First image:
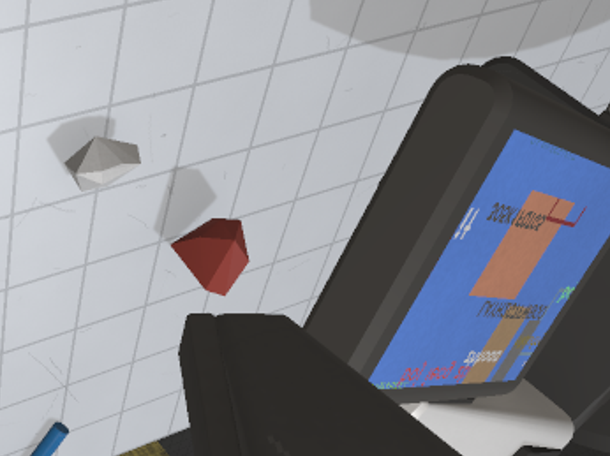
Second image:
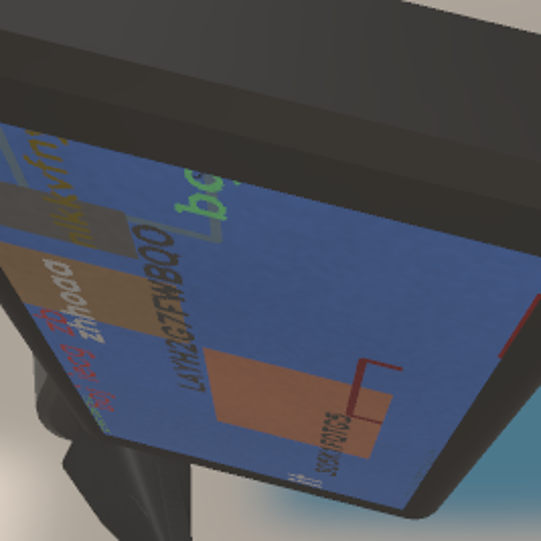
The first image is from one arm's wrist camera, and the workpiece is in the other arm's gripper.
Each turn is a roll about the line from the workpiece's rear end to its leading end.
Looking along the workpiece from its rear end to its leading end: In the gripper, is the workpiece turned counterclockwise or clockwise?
clockwise

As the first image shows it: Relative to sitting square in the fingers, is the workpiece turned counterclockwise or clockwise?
counterclockwise

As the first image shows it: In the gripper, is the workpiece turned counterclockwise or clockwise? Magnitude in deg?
10.3° counterclockwise

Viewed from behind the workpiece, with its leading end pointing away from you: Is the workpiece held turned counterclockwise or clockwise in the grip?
clockwise

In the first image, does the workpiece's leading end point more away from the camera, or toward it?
toward
